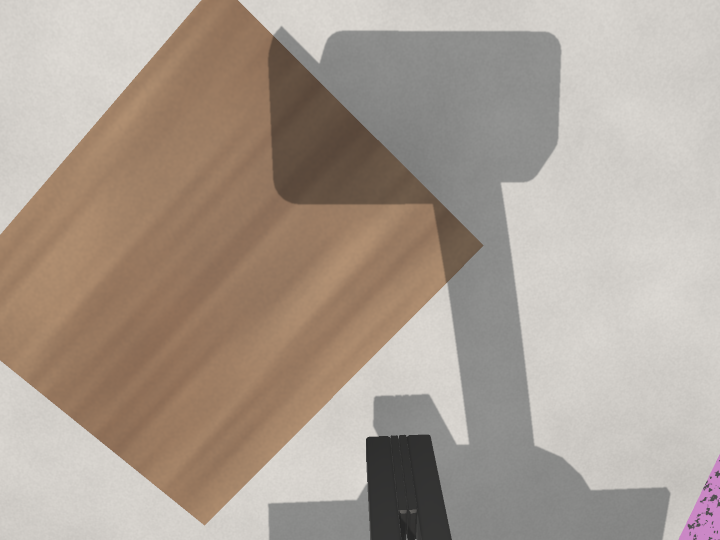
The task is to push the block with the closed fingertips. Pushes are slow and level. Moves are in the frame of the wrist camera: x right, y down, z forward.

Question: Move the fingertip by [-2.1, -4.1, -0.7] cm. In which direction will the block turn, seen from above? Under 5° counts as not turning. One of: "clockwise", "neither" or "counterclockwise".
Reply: counterclockwise

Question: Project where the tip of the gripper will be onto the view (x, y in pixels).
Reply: [309, 281]

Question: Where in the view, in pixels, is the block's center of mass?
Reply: [237, 260]

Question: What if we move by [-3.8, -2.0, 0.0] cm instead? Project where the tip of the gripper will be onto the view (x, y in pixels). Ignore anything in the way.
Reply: [242, 365]

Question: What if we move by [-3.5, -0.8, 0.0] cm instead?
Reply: [255, 415]

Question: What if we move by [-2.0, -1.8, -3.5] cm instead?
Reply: [299, 422]

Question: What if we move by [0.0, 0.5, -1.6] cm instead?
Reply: [403, 500]
